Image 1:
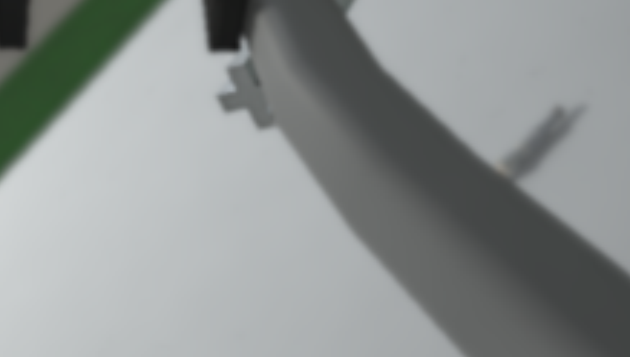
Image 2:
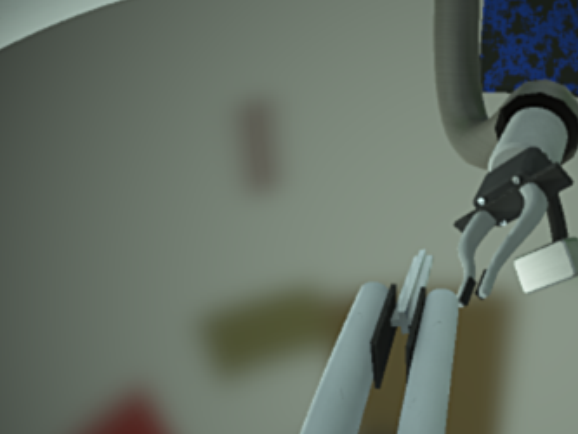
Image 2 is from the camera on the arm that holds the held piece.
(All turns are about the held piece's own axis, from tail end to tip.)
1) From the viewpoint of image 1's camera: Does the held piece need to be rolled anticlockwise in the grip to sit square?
Yes

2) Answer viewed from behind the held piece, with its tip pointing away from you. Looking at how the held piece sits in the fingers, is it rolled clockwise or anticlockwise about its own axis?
Anticlockwise

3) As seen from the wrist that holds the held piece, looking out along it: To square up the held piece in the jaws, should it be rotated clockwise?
Yes

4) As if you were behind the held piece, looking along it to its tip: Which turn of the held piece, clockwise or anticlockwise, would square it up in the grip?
Clockwise
